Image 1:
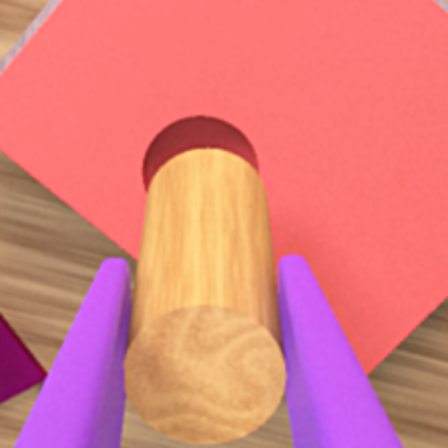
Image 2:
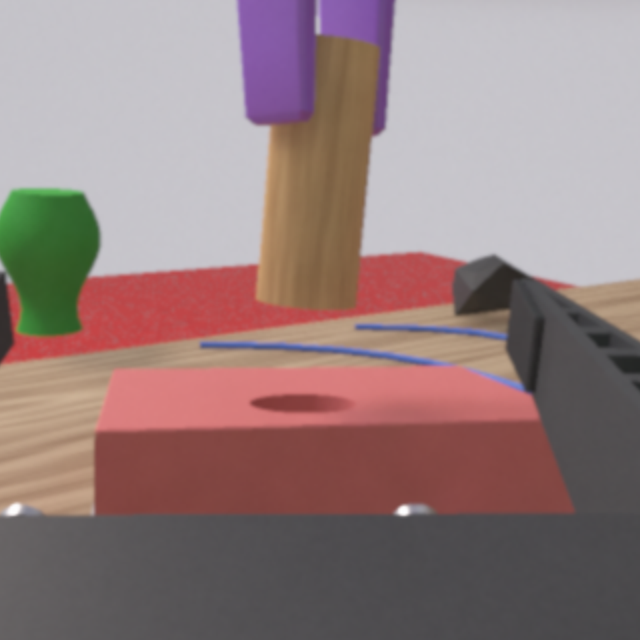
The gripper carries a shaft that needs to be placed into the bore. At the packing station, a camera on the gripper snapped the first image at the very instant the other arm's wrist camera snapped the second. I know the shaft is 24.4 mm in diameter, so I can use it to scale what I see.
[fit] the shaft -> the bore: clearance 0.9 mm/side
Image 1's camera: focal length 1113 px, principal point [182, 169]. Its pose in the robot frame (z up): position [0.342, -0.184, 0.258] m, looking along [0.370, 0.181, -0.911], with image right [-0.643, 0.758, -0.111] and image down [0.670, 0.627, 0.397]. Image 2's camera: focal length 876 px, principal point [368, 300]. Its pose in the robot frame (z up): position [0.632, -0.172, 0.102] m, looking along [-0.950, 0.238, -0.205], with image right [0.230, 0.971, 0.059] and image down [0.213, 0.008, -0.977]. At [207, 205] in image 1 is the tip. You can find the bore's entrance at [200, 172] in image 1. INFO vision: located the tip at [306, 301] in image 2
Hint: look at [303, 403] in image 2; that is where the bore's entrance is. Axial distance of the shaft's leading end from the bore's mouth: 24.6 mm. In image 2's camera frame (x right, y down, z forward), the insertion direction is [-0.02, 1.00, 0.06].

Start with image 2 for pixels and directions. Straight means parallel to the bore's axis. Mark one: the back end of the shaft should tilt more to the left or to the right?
left

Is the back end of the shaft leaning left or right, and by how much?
Right, 4°

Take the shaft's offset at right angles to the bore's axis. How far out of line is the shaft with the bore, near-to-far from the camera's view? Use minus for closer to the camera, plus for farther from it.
+1.5 mm

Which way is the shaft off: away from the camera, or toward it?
away

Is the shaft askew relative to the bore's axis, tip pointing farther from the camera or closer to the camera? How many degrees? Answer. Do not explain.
farther, 4 deg

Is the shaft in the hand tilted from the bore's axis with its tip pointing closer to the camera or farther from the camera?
farther

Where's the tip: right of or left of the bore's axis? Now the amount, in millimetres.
right, 0.3 mm

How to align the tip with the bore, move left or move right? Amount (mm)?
left, 0.3 mm
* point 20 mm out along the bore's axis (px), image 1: [200, 201]
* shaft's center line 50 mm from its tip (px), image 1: [205, 336]
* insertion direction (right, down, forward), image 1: [0.02, -0.29, 0.96]
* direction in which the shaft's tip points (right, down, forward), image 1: [0.03, -0.38, 0.92]
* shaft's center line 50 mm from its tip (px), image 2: [324, 93]
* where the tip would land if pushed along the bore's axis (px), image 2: [304, 402]
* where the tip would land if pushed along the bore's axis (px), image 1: [206, 169]
